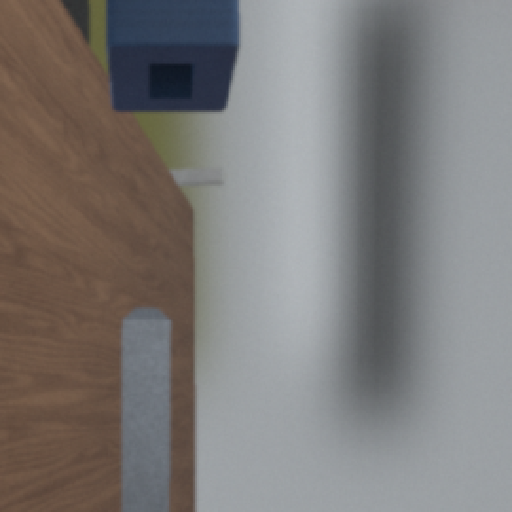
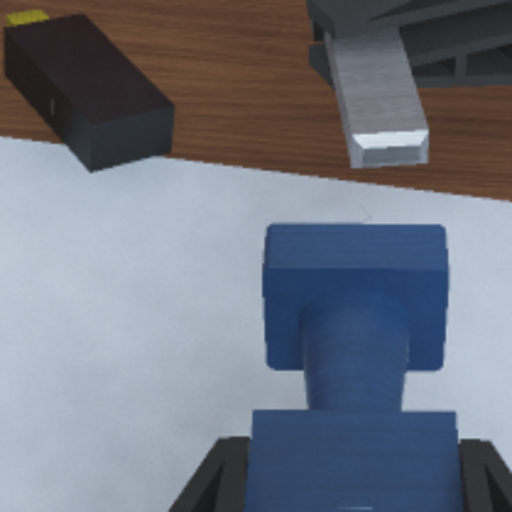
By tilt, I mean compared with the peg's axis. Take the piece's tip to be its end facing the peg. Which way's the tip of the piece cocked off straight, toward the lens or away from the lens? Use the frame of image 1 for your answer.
Toward
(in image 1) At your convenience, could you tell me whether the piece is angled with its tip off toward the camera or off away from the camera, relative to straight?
Toward
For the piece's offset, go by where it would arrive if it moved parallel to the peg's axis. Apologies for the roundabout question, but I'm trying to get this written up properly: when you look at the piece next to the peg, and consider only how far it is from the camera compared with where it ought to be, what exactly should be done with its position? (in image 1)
Move it closer to the camera
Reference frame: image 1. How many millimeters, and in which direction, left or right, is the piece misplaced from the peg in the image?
2.9 mm, right
